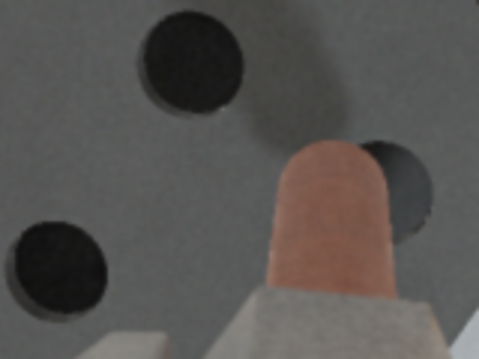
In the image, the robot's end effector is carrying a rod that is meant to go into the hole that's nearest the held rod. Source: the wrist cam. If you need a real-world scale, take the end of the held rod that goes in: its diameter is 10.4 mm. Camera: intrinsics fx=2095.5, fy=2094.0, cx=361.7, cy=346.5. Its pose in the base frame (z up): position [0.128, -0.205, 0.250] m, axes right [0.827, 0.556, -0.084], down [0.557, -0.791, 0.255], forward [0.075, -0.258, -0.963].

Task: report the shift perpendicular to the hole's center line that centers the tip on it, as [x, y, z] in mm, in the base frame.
[4.1, 0.7, 0.0]

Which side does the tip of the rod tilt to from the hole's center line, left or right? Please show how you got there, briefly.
Tip at [332, 193]
50 mm back along its center line: [329, 353]
If it were straight, that would be at [265, 320]
The difference has a component of 63.5 px right
At about 13.72 px/mm, that's 63.5 / 13.72 = 4.6 mm
Its tail end leans asin(4.6 / 50) = 5° that way, so its tip points left
Answer: Left

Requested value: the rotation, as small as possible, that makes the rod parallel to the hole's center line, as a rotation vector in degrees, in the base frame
[1, -6, 0]

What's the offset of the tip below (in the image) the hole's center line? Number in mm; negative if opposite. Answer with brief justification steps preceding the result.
Tip at [332, 193], hole at [379, 194]
Gap along the axis ≈ 9.1 mm
Pushed straight in, it lands at [341, 176]
Its miss has a component of 16.9 px up in the image
Scale that way ≈ 9.91 px/mm
Offset = 16.9 / 9.91 = 1.7 mm
Answer: -1.7

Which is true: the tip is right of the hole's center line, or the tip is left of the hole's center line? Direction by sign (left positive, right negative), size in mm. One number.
3.8

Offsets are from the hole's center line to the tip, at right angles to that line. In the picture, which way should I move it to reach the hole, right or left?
right

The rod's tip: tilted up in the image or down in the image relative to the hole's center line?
Up

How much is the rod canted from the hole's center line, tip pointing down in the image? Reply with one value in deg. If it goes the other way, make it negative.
-3

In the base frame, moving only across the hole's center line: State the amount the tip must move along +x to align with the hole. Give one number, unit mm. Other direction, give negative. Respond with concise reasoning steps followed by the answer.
Move right ≈ 3.8 mm, along [0.83, 0.56, 0.00]
Move down in the image ≈ 1.7 mm, along [0.56, -0.83, 0.00]
x: 3.8 × 0.83 + 1.7 × 0.56 = 4.1 mm
Answer: 4.1
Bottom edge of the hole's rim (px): [379, 246]
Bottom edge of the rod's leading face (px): [332, 246]
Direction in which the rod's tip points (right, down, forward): [-0.01, -0.30, 0.95]
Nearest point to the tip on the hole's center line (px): [372, 211]
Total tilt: 6°
